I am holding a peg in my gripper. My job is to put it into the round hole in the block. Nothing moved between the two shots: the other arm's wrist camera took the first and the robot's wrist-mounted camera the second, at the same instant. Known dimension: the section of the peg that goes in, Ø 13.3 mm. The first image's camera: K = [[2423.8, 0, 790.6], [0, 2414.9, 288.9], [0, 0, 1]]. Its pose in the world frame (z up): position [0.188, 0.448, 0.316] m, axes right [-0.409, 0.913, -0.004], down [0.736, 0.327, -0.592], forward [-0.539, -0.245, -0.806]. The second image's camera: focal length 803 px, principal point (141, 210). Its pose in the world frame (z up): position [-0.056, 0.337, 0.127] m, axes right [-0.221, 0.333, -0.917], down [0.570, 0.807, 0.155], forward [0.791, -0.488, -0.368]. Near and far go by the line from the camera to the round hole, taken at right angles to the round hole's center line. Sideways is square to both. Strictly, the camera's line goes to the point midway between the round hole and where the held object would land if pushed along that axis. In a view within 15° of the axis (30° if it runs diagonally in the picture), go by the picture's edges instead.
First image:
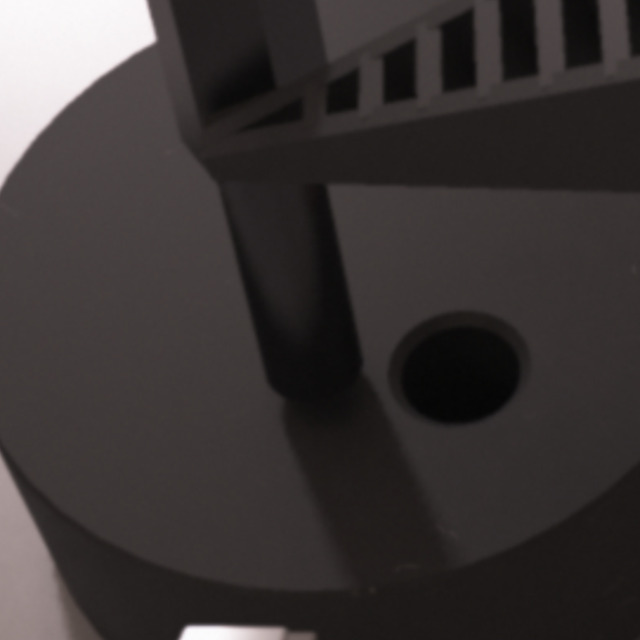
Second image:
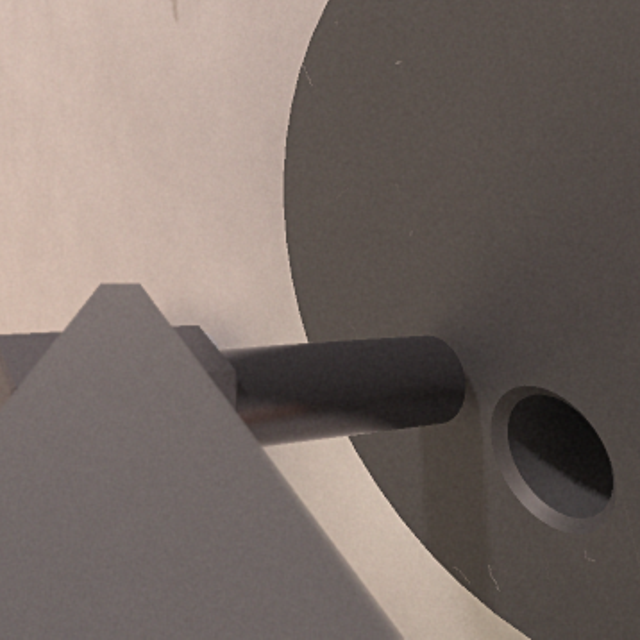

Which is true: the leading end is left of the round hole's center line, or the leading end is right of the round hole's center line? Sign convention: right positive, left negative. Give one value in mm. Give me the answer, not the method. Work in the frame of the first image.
-18.9
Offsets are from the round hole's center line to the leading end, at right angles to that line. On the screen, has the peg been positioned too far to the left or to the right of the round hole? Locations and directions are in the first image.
It has been positioned too far to the left.
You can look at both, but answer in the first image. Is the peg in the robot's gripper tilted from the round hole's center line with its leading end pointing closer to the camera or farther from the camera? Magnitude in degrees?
closer, 11 degrees
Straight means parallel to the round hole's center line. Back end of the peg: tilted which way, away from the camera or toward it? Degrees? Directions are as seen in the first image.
Away from the camera, 11°
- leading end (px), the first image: (314, 367)
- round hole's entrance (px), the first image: (459, 368)
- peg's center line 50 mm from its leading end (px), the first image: (247, 74)
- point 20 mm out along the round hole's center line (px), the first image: (442, 281)
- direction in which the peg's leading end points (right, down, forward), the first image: [0.03, 0.73, 0.68]
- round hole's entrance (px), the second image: (548, 458)
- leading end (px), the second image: (430, 379)
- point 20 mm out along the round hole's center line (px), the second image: (431, 501)
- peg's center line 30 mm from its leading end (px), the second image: (267, 395)
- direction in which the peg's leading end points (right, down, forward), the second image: [0.90, 0.02, 0.44]
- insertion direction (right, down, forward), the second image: [0.92, -0.16, 0.37]
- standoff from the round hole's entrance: 3.1 mm
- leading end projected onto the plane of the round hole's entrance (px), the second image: (446, 374)
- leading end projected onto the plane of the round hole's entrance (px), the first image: (318, 379)
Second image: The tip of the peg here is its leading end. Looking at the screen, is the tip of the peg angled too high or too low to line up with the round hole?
Too low
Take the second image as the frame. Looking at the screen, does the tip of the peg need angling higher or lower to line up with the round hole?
Higher
